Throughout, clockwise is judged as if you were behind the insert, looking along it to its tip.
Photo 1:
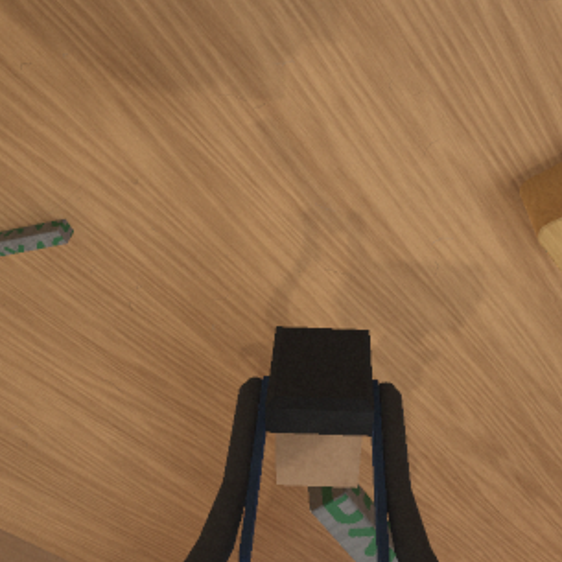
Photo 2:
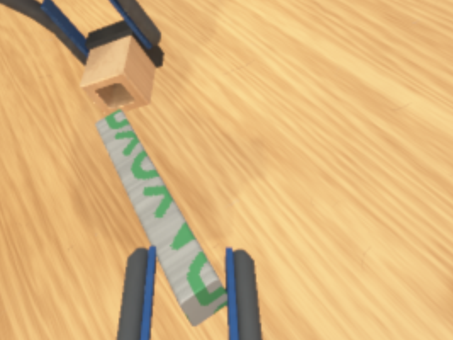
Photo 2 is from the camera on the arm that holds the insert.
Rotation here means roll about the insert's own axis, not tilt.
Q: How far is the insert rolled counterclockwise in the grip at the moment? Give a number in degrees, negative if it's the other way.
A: 21.6
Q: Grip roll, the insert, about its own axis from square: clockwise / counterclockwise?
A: Counterclockwise
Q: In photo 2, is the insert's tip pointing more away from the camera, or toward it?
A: Away
